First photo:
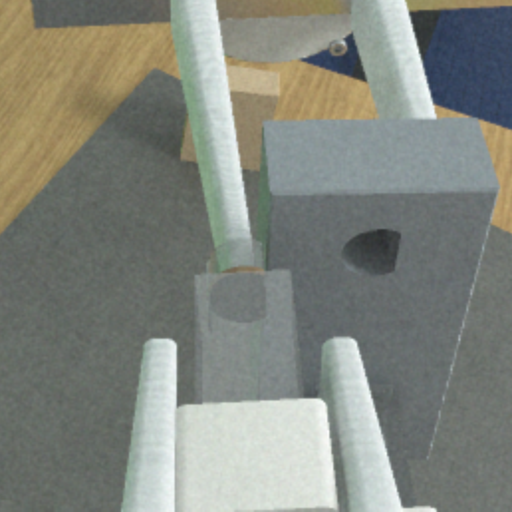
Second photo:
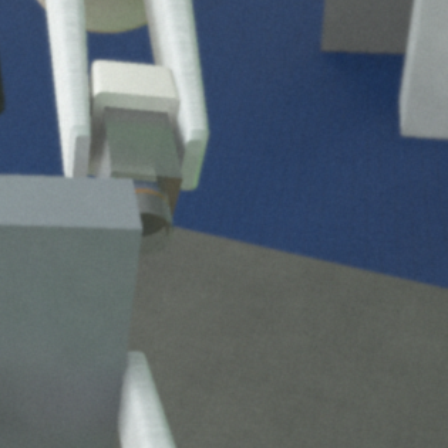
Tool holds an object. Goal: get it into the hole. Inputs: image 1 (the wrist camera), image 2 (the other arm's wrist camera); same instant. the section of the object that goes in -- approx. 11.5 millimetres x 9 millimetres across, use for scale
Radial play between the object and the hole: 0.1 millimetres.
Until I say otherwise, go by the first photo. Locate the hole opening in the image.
(377,253)
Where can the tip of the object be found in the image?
(242,262)
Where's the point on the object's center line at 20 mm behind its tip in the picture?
(248,366)
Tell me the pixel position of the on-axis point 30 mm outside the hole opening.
(409,422)
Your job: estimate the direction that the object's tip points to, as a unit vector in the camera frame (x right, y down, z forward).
[-0.01, -0.57, 0.82]
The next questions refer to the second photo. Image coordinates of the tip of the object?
(144,234)
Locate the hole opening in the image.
(31,237)
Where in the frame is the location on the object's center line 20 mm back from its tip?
(135,174)
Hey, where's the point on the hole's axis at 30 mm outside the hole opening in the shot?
(32,158)
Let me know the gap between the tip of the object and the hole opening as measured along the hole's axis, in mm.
1.8
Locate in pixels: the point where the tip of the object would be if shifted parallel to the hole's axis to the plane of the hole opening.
(145,239)
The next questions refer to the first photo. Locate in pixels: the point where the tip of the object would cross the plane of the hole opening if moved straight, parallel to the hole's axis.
(242,253)
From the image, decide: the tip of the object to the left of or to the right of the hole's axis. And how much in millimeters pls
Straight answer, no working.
21.8 mm left
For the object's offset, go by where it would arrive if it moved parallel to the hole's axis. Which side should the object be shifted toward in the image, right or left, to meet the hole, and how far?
Right, 21.8 mm
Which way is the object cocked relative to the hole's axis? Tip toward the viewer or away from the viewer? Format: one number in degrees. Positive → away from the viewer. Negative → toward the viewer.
4
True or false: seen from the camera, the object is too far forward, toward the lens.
True
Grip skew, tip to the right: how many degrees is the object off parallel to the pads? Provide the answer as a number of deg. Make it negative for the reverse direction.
0
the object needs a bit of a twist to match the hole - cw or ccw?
cw
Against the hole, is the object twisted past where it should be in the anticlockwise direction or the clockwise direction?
anticlockwise
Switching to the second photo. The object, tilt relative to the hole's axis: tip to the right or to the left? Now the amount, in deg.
1° left
